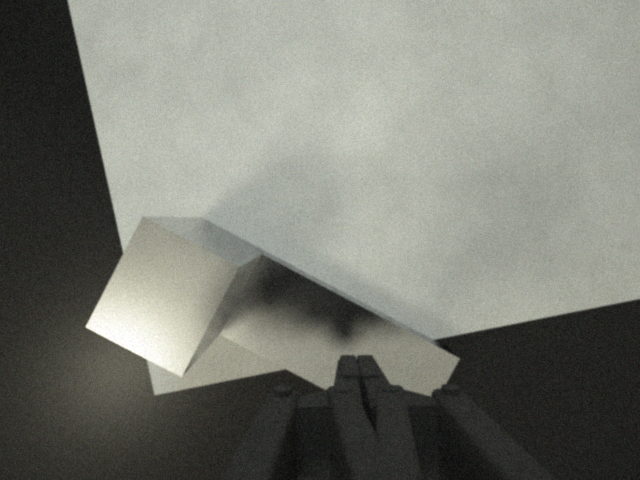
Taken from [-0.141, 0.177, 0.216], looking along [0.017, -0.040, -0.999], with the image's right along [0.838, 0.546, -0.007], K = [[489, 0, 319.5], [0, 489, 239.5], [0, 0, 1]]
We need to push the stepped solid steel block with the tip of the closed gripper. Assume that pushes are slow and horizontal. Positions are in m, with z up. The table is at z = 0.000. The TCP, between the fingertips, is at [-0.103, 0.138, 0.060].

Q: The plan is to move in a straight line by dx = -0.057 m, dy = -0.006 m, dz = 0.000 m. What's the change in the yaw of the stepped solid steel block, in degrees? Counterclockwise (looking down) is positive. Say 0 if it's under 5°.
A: 0

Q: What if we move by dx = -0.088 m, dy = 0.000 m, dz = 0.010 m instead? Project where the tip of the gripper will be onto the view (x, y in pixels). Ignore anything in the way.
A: [114, 238]

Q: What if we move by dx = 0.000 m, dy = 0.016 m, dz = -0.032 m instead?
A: [373, 323]

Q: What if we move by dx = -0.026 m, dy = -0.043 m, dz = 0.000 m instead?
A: [216, 451]

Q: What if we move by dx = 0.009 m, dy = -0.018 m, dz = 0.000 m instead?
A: [350, 447]

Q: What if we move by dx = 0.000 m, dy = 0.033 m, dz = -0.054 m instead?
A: [390, 279]
